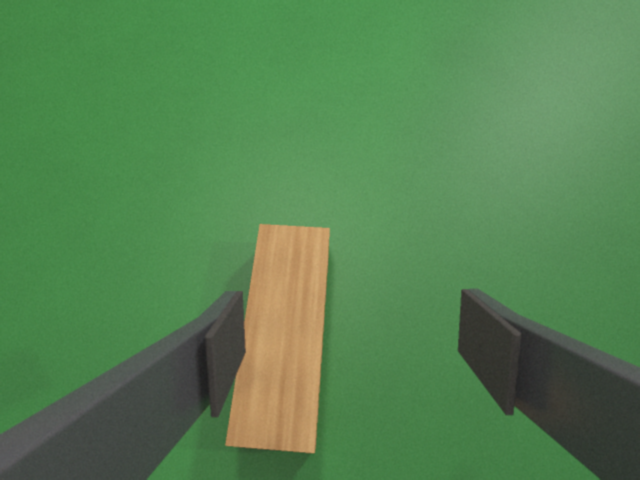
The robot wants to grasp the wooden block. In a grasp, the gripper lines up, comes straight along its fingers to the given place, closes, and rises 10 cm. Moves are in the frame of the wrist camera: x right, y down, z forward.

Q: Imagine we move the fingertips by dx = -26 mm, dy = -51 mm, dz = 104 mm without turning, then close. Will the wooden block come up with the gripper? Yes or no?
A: No
